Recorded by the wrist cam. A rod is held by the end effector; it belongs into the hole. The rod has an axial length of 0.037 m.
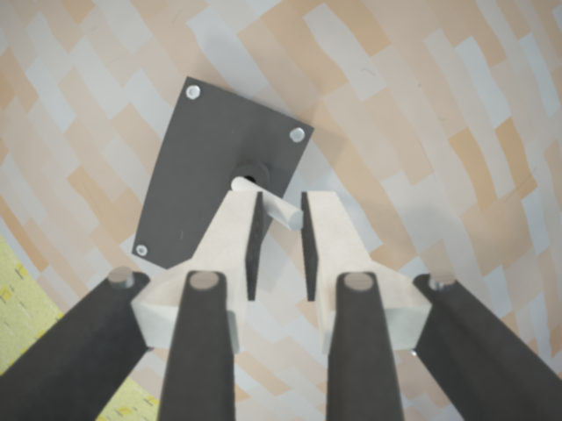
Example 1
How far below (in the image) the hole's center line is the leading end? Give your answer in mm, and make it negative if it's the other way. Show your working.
Leading end at (238, 184), hole at (248, 183)
Gap along the axis ≈ 8.9 mm
Pushed straight in, it lands at (242, 179)
Its miss has a component of 3.9 px toward the top of the picture
Scale that way ≈ 2.54 px/mm
Offset = 3.9 / 2.54 = 1.5 mm
Answer: -1.5
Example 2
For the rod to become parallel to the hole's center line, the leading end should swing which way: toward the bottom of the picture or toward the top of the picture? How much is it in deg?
4° down
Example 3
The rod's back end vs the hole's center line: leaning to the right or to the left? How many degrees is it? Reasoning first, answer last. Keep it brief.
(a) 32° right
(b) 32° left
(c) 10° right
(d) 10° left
Leading end at (238, 184)
30 mm back along its center line: (283, 212)
If it were straight, that would be at (223, 211)
The difference has a component of 58.5 px to the right
At about 3.68 px/mm, that's 58.5 / 3.68 = 15.9 mm
Its back end leans asin(15.9 / 30) = 32° that way, so its leading end points to the left
Answer: a
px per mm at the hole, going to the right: 2.6
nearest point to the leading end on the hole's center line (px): (245, 188)
